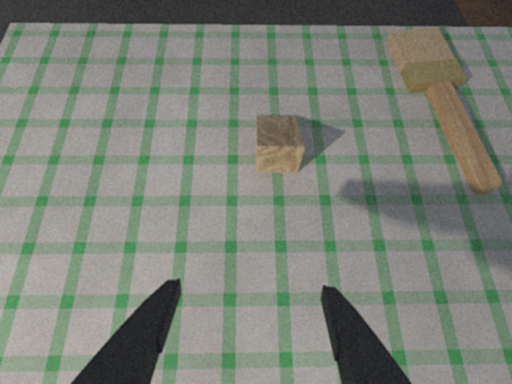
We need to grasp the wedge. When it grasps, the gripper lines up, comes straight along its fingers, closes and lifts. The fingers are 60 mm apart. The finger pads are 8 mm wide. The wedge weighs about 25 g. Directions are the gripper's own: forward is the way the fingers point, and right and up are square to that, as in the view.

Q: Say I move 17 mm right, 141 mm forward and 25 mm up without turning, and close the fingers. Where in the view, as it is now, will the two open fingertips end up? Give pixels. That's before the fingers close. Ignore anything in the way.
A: (241, 137) and (315, 140)

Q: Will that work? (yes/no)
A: yes
